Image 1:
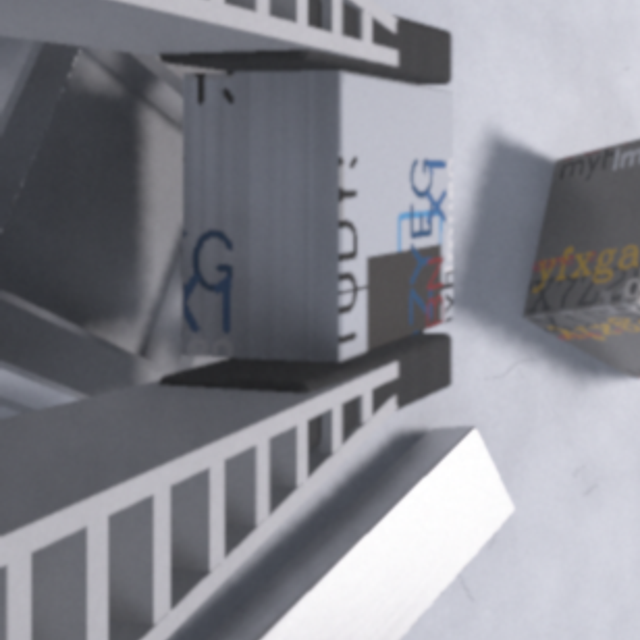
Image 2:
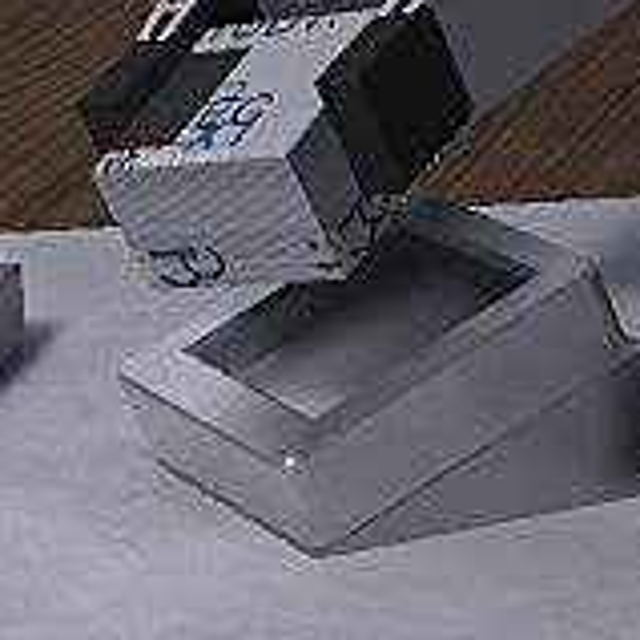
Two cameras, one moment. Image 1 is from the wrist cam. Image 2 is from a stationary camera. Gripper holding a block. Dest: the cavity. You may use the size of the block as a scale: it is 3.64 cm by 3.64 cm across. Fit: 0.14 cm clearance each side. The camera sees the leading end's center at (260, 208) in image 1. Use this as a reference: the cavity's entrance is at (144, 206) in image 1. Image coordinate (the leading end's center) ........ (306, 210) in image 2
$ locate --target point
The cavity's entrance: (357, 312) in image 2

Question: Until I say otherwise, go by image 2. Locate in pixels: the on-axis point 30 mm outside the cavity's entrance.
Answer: (285, 144)
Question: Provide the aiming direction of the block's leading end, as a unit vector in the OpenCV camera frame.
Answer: [0.47, 0.76, 0.44]
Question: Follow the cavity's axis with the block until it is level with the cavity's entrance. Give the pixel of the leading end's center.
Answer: (352, 316)
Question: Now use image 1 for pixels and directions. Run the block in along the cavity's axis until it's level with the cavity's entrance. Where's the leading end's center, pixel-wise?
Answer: (149, 208)
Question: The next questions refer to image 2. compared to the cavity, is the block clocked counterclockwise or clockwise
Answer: counterclockwise
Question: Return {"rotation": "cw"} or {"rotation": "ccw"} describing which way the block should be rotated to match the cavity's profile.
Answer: {"rotation": "cw"}
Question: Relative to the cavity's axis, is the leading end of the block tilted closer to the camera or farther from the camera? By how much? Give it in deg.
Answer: farther, 2°
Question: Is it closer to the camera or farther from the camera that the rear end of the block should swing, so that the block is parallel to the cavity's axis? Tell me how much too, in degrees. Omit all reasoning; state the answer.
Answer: farther, 2°
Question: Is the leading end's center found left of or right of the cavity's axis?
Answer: left
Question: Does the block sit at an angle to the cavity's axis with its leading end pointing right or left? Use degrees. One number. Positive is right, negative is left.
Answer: 3
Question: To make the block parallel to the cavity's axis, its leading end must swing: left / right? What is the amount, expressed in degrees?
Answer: left, 3°
